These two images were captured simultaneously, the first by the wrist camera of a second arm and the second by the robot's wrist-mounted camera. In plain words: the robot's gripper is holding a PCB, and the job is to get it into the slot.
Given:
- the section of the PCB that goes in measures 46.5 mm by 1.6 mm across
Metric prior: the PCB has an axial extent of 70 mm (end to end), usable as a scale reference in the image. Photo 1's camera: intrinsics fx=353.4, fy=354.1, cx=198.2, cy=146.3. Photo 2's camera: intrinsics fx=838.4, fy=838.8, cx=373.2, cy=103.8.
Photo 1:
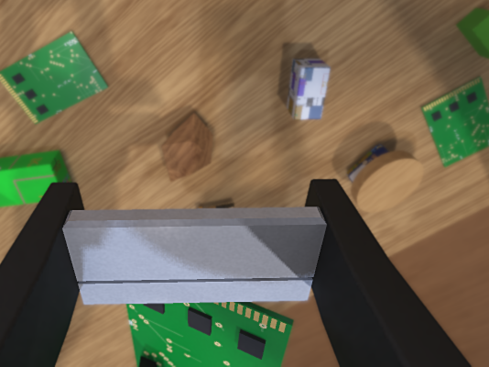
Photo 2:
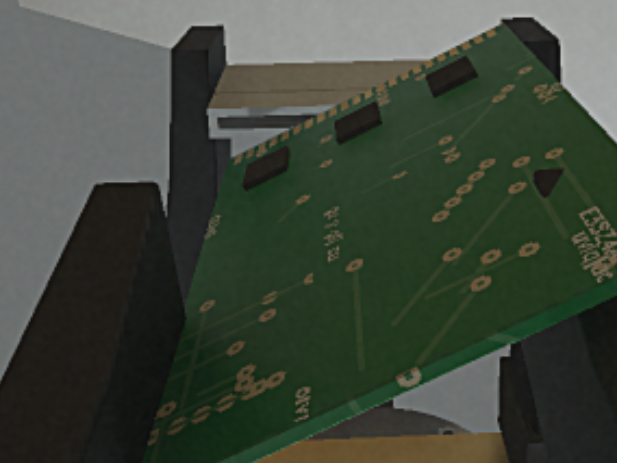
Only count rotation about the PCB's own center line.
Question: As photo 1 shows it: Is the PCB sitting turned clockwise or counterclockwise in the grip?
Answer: clockwise

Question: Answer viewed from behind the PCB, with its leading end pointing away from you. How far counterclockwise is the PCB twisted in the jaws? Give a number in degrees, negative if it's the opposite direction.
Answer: +25.8

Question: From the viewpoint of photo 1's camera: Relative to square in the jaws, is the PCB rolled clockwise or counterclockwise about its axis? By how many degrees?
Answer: 25.8° clockwise
